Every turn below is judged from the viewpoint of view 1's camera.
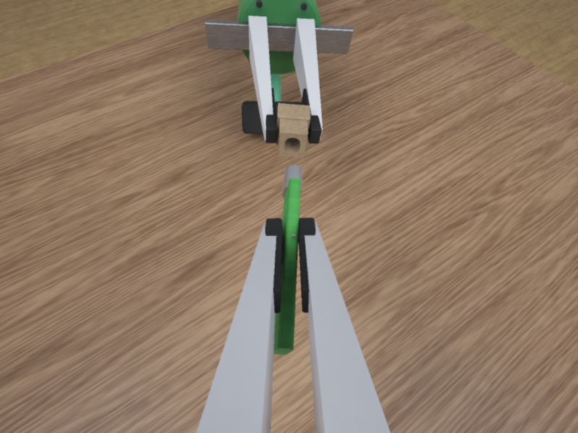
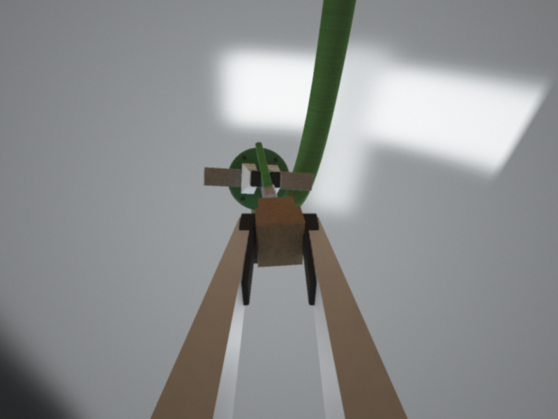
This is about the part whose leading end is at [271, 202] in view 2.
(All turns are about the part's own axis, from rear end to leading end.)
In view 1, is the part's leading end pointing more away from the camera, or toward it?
away
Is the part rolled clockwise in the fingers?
yes
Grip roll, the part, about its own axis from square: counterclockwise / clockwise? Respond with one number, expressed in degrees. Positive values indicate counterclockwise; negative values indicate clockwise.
-12
